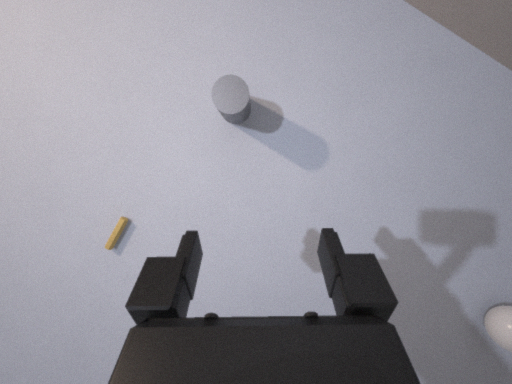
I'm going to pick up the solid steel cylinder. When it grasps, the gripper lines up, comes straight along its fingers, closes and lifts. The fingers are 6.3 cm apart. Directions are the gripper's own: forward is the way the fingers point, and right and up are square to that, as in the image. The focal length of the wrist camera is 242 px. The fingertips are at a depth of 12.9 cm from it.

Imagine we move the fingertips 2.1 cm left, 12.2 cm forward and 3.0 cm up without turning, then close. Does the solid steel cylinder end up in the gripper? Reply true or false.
true
